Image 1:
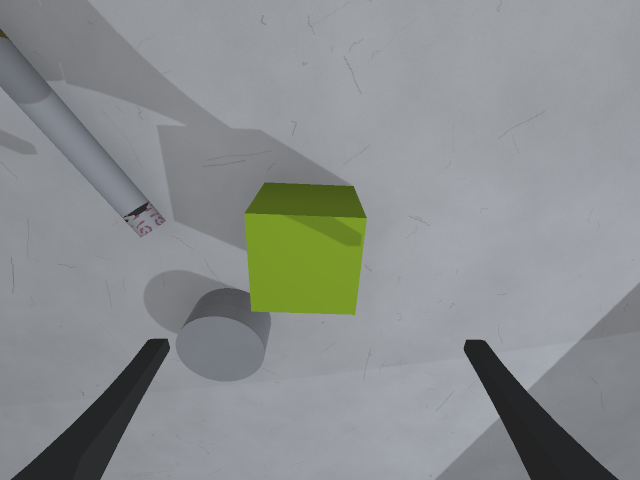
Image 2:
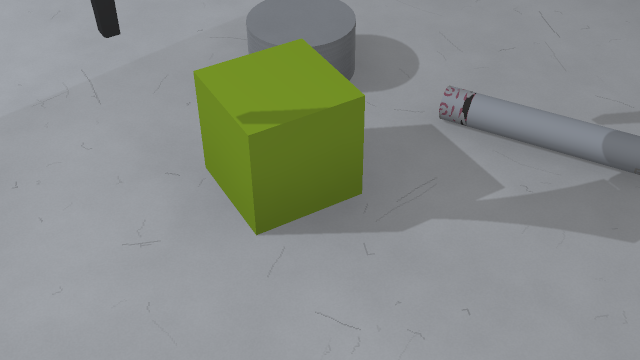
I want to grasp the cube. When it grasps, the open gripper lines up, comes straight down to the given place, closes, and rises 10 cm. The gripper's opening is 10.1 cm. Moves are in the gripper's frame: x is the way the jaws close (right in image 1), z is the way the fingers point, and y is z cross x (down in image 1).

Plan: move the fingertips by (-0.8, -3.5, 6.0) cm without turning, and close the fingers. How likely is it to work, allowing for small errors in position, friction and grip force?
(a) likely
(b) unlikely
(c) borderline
c
